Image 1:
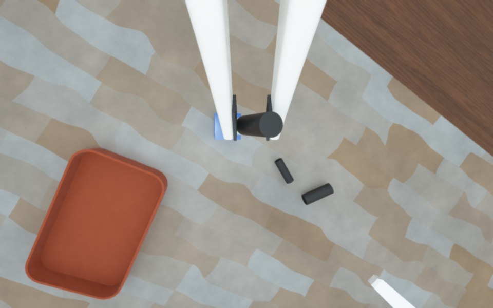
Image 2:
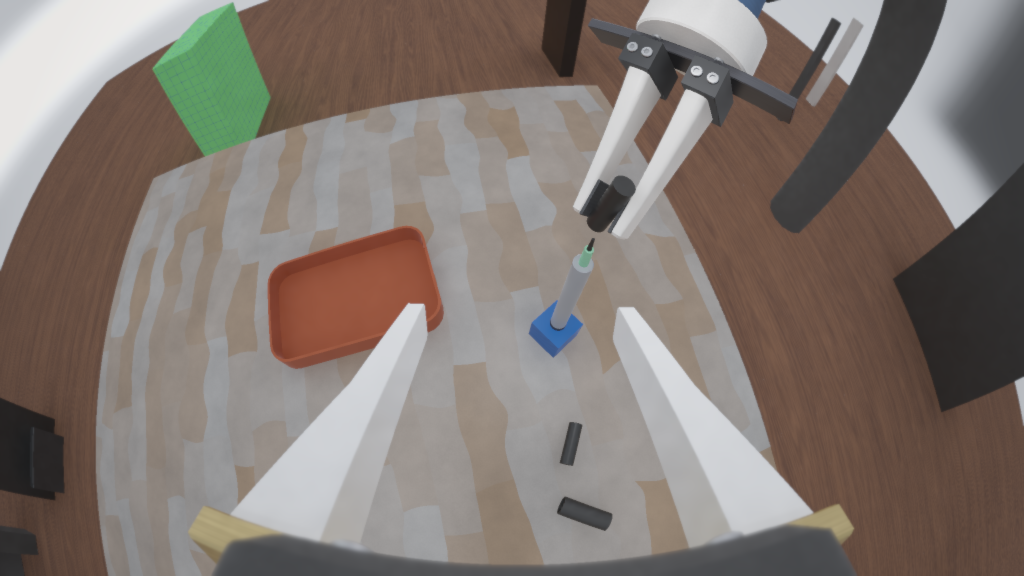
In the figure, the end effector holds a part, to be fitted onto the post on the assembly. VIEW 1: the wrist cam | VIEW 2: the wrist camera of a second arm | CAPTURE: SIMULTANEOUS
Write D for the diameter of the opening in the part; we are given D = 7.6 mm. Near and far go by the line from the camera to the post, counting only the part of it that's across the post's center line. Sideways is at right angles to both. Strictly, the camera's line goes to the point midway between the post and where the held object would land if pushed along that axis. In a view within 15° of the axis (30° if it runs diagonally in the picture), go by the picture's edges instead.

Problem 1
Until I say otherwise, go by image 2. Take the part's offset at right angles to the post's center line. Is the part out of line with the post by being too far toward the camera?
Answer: No

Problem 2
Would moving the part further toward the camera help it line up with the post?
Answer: Yes

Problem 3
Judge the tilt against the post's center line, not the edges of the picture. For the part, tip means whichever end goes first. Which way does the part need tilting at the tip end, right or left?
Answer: Right

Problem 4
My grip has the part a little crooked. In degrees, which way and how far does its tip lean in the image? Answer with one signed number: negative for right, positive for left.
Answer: 9°

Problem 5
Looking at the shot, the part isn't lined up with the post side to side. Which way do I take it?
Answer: Right

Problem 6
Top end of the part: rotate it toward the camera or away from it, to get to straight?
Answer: Away
